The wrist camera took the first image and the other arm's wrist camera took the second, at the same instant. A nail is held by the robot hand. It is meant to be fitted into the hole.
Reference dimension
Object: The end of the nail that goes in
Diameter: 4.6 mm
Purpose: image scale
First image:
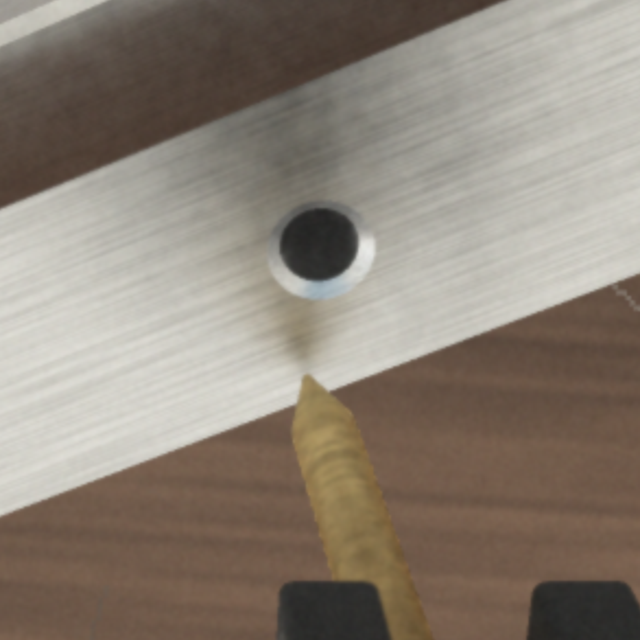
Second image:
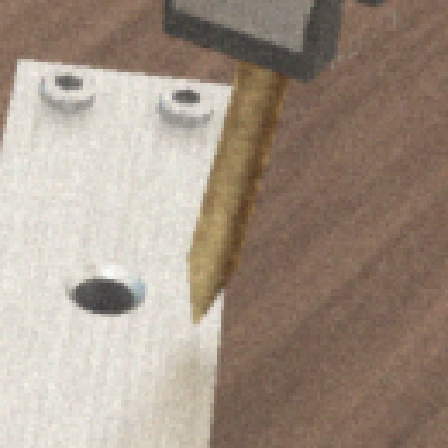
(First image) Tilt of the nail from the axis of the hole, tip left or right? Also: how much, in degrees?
3° left

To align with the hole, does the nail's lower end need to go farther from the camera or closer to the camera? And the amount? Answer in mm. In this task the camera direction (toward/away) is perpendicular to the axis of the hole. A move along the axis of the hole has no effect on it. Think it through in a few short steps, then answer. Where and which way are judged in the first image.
The first image: tip at [306, 377], hole at [320, 250]
The second image: tip at [195, 322], hole at [105, 288]
Let g be the gap along the axis, d the offset away from the first image's camera, and s the offset to the right in the first image
s ≈ -3.3 mm
In the first image it looks 8.6 mm out along the axis: 0.41 g + 0.91 d + 0.03 s = 8.6
In the second image it looks -2.0 mm out along the axis: 0.78 g - 0.09 d + 0.62 s = -2.0
Solving: g = 1.1 mm, d = 9.1 mm
Final answer: 9.1 mm closer

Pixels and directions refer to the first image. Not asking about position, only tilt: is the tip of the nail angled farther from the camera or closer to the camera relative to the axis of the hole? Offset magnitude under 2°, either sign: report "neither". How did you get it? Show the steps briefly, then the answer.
Tip at [306, 377]
20 mm back along its center line: [361, 547]
If it were straight, that would be at [342, 528]
The difference has a component of 23.7 px farther from the camera
At about 13.54 px/mm, that's 23.7 / 13.54 = 1.8 mm
Its rear end leans asin(1.8 / 20) = 5° that way, so its tip points closer to the camera
Final answer: Closer

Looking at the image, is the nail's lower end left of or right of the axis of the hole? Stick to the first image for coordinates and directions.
Left
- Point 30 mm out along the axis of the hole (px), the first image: [384, 468]
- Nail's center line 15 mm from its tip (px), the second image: [231, 191]
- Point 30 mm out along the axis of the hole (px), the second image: [139, 19]
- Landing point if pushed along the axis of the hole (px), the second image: [194, 331]
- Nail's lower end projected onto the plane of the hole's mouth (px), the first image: [305, 371]
